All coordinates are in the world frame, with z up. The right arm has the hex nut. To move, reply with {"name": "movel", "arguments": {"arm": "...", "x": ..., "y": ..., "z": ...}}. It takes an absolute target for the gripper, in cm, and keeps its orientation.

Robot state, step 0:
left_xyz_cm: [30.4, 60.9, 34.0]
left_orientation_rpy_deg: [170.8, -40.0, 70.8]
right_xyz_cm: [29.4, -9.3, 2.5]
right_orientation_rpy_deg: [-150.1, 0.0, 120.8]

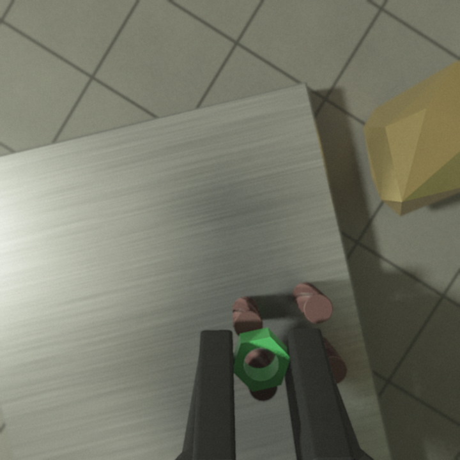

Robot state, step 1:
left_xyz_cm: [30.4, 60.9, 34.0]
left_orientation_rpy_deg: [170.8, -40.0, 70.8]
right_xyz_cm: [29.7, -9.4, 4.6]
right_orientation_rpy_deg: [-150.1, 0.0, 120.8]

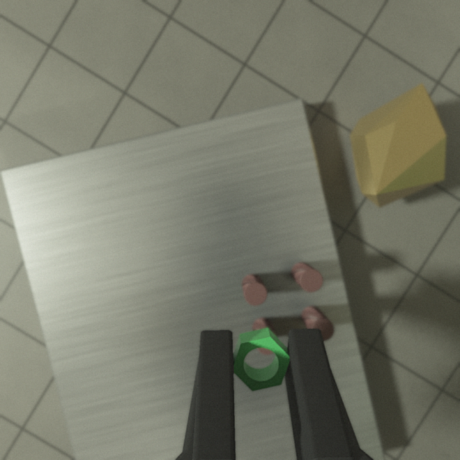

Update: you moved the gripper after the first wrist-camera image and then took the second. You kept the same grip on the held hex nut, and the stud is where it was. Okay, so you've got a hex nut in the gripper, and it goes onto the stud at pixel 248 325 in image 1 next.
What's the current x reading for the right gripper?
29.7 cm

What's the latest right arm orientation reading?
[-150.1, 0.0, 120.8]
